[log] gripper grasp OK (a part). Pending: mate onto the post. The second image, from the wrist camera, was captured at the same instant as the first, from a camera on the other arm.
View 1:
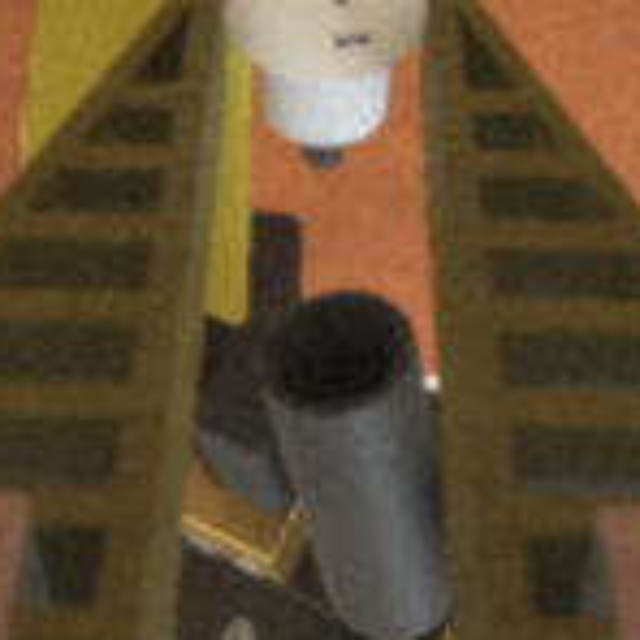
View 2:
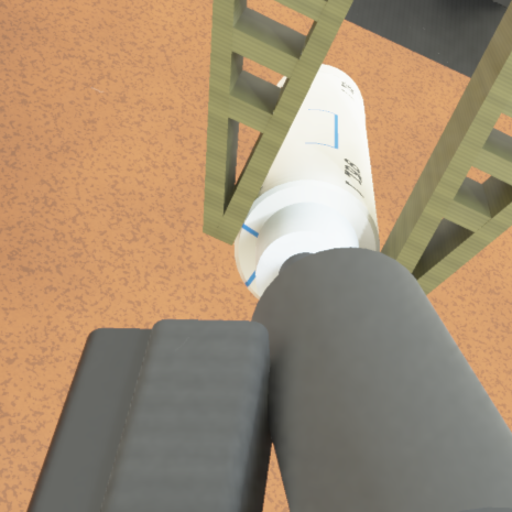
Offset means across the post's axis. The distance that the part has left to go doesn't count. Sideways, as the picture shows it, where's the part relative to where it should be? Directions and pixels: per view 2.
Too far right

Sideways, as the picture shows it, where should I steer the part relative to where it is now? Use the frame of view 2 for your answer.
Further left

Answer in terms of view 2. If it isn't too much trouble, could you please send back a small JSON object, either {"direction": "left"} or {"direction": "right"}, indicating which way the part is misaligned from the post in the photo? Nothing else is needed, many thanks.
{"direction": "right"}

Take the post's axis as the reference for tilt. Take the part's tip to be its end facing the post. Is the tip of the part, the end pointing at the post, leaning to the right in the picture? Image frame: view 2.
No

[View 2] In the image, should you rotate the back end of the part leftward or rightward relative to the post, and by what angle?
Leftward, 10°

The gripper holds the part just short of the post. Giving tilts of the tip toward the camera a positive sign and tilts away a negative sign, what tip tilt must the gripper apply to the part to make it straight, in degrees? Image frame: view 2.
-3°

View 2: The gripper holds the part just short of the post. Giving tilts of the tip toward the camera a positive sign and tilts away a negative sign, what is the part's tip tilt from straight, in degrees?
+3°

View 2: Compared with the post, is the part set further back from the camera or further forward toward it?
Further forward

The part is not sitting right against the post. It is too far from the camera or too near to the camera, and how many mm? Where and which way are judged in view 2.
Too near to the camera, by 5.6 mm.

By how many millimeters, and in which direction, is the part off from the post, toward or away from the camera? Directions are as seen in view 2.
5.6 mm toward the camera
